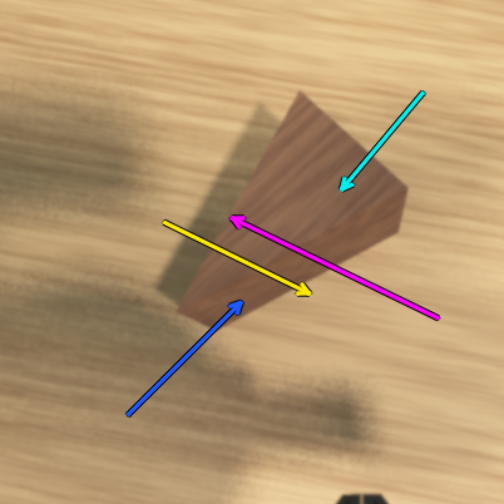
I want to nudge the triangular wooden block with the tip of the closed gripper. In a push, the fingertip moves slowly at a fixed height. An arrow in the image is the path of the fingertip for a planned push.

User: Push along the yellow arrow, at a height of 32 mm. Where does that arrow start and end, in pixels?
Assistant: From (164, 222) to (308, 293)

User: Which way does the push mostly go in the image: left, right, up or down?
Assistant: right

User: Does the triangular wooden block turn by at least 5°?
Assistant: Yes.
